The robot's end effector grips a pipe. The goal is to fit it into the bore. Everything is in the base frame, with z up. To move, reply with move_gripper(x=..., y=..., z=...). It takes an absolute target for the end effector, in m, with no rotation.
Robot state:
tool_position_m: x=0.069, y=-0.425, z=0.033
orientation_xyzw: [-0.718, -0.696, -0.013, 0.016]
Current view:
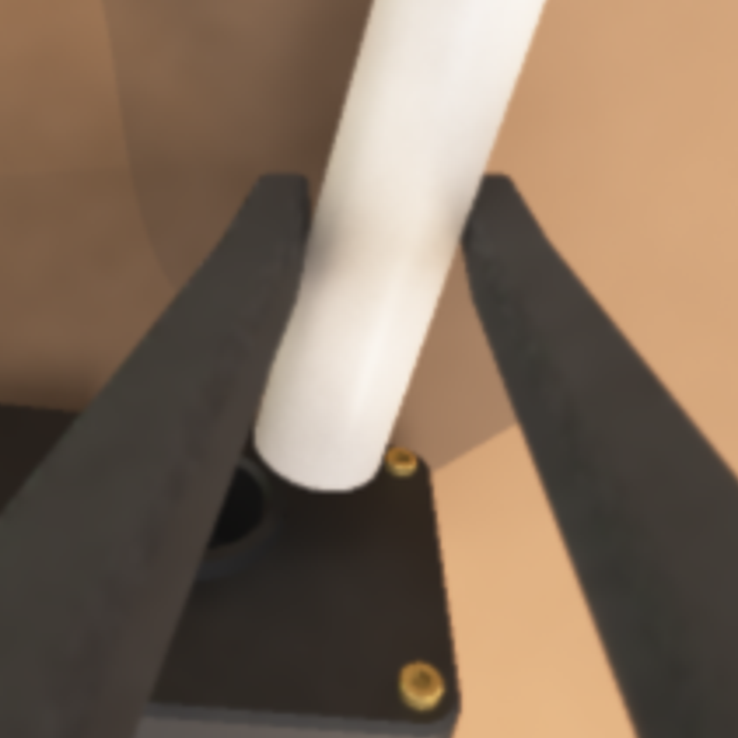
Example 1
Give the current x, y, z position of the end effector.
x=0.069, y=-0.425, z=0.033

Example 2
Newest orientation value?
[-0.718, -0.696, -0.013, 0.016]
